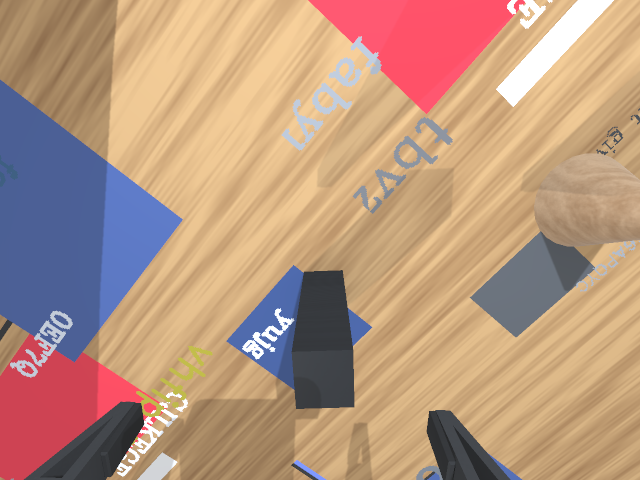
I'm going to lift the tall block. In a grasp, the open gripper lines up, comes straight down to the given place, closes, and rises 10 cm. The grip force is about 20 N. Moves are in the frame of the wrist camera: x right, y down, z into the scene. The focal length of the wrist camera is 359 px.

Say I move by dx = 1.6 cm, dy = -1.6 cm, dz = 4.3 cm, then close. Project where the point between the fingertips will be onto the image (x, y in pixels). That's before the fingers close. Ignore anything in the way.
[333, 328]

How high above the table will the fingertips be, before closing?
3.9 cm

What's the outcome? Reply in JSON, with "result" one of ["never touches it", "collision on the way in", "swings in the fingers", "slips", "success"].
{"result": "success"}

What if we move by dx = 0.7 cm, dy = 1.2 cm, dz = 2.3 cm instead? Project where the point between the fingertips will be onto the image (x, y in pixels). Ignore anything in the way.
[310, 418]

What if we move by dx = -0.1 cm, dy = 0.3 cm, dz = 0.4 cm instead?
[284, 421]

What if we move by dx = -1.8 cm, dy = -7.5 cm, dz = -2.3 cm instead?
[202, 152]

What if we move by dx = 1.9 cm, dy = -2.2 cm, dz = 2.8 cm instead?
[343, 322]

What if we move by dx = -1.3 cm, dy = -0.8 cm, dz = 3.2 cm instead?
[259, 355]

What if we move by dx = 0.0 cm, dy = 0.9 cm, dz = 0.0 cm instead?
[285, 445]

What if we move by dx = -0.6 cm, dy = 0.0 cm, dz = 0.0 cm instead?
[266, 416]
